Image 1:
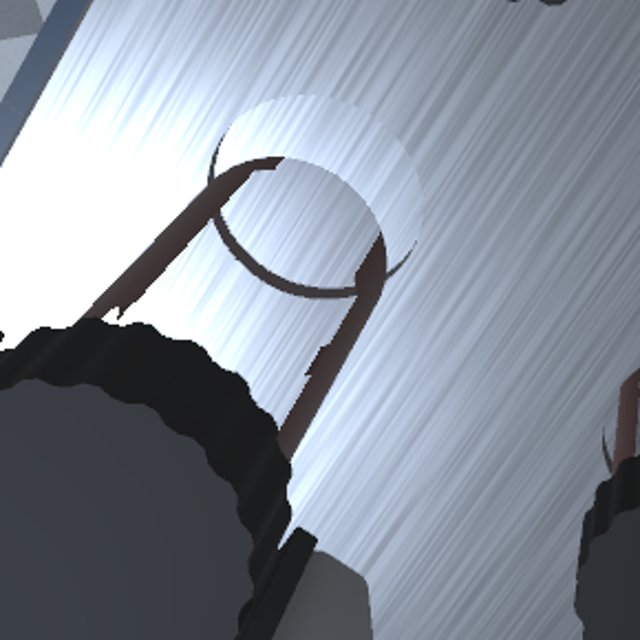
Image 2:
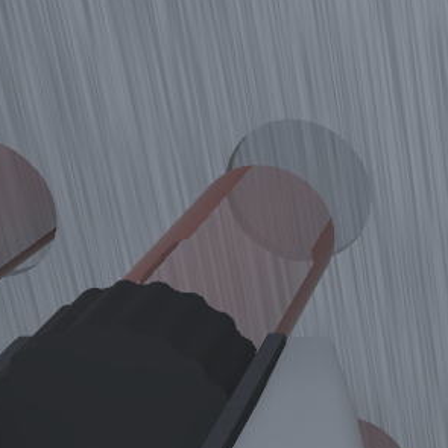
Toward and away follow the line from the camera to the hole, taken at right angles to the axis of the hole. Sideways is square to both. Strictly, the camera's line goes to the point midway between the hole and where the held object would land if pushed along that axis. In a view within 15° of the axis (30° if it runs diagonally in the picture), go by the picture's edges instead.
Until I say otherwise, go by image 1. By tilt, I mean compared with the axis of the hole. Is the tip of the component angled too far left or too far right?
Too far right
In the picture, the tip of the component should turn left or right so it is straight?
left
